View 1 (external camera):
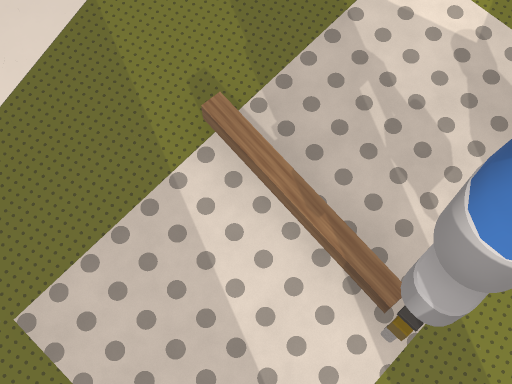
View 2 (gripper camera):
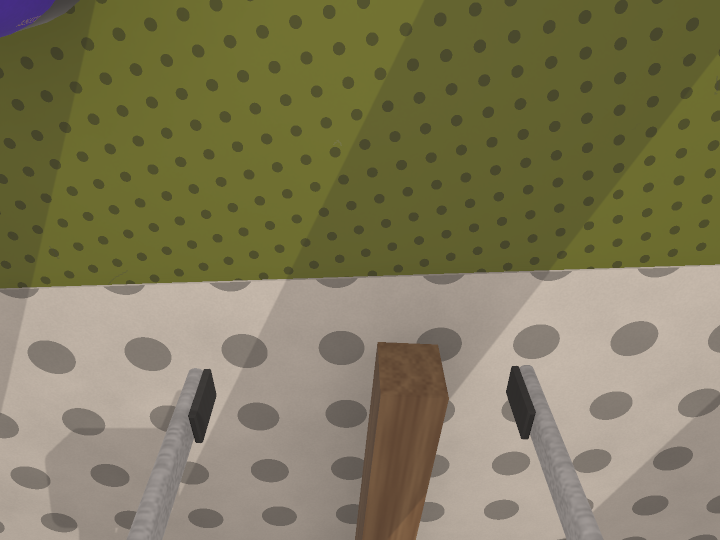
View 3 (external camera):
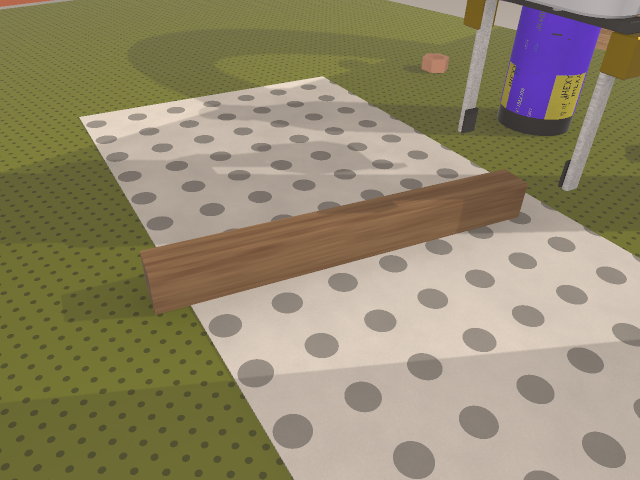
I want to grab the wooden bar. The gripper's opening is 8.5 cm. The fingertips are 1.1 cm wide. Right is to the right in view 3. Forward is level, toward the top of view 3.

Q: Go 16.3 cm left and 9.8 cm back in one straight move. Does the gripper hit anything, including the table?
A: No.
